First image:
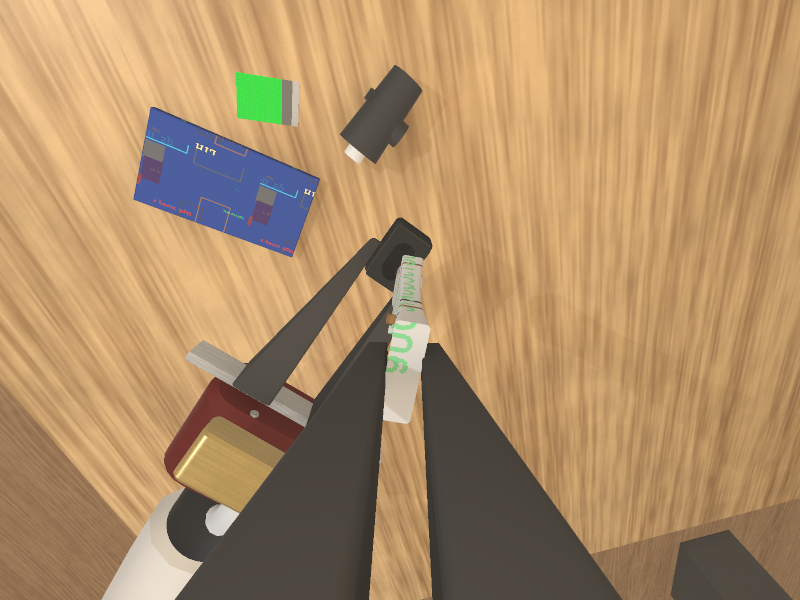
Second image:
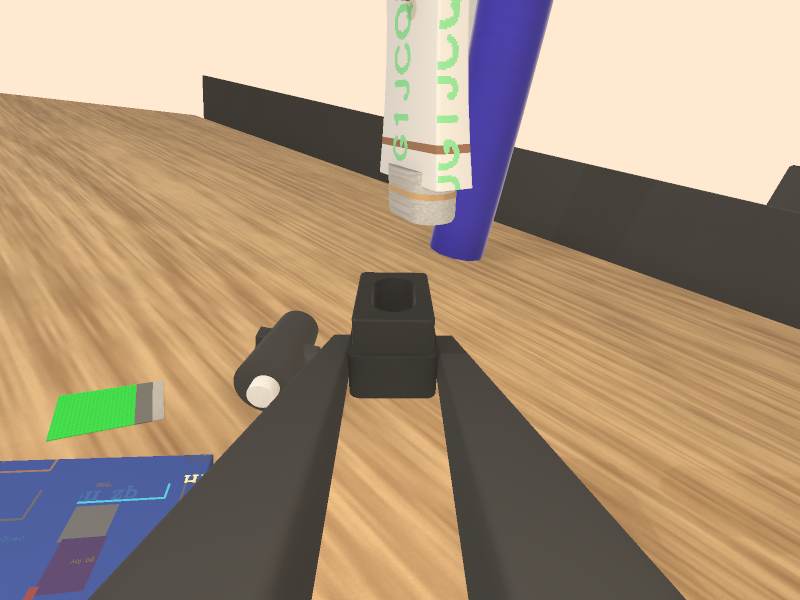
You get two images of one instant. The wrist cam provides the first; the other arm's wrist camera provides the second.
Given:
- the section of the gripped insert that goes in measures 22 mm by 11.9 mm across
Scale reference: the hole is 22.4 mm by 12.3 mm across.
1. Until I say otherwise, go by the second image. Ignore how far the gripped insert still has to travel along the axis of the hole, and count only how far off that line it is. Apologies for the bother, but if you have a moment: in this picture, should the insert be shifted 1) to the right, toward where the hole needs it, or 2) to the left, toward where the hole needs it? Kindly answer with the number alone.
2
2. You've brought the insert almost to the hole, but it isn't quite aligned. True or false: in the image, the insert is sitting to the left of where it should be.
False
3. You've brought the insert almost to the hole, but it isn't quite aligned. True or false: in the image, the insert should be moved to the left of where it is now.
True
